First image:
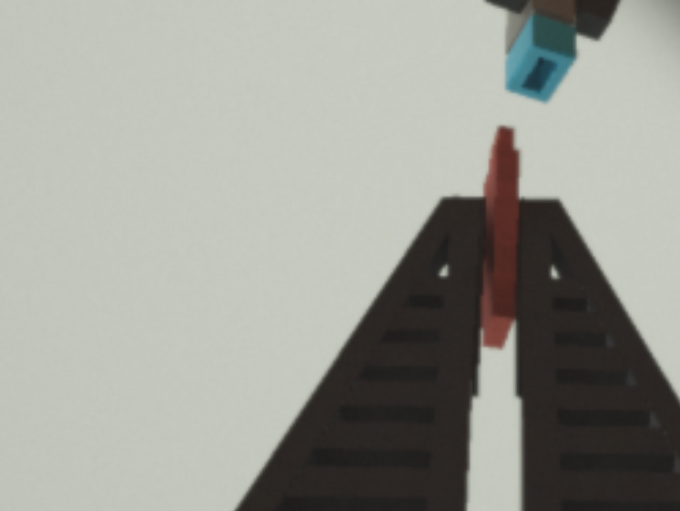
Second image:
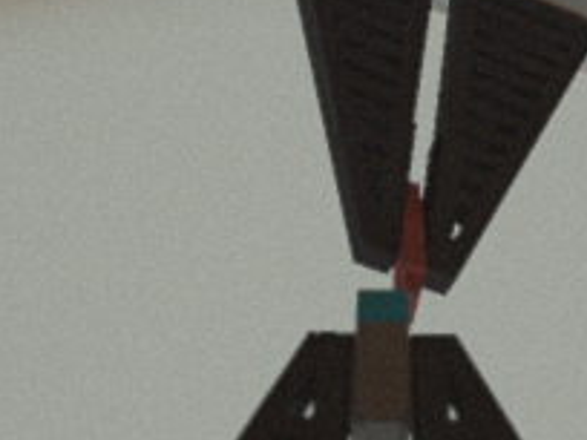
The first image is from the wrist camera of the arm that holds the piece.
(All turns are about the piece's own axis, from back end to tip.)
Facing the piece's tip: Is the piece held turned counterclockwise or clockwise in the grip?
counterclockwise
